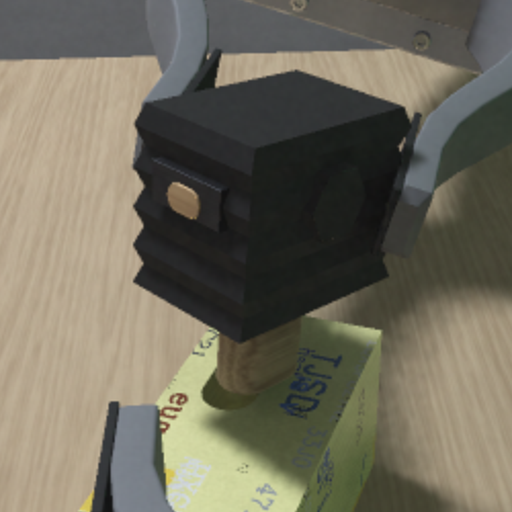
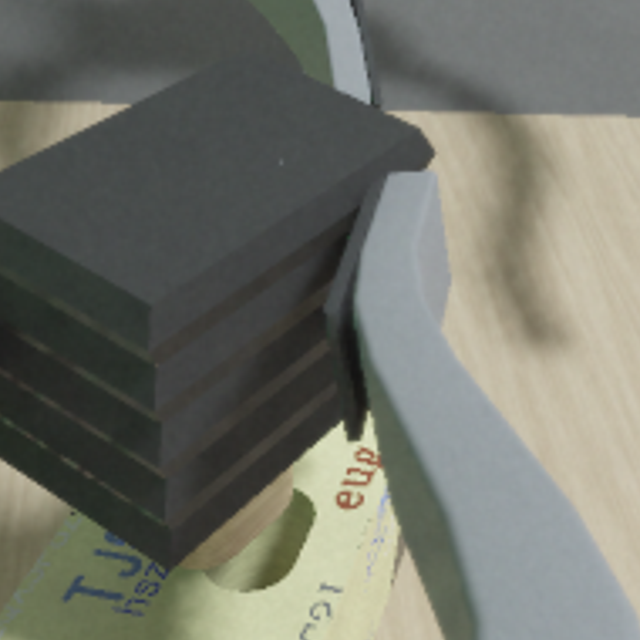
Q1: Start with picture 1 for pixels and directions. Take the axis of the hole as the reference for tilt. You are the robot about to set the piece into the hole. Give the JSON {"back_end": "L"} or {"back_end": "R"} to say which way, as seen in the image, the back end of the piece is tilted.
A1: {"back_end": "R"}
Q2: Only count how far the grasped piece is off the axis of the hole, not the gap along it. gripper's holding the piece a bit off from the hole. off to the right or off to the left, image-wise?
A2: to the right
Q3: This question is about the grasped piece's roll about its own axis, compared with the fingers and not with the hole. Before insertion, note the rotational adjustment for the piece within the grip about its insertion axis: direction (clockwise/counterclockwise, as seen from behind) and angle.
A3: Counterclockwise, 33°
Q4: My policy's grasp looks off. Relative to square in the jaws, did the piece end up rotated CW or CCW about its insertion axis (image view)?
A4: CW
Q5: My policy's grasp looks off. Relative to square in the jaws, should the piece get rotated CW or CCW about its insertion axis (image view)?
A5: CCW
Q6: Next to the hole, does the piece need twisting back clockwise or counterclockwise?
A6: counterclockwise
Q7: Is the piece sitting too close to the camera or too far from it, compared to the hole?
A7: Too close
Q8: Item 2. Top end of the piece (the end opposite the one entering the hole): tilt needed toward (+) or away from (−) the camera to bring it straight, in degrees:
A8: 5°
